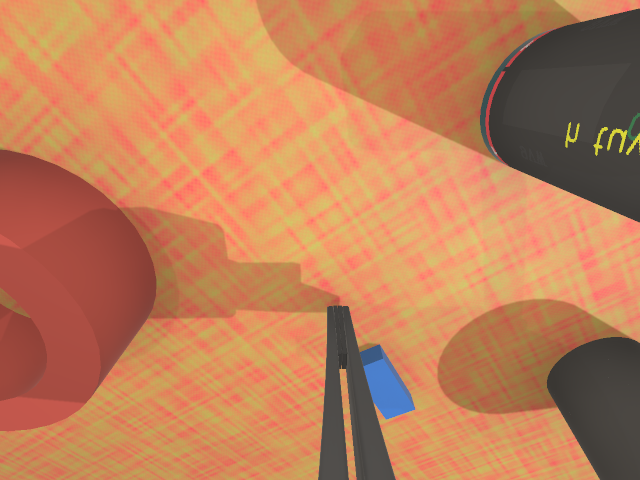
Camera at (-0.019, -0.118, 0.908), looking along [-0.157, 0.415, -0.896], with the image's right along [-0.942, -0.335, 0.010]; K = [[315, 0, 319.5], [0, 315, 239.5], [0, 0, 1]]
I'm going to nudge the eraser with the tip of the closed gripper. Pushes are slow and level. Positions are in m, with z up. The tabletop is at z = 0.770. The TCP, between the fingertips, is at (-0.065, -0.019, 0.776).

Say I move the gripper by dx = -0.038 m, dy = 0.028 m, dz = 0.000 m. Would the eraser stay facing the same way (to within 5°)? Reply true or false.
false
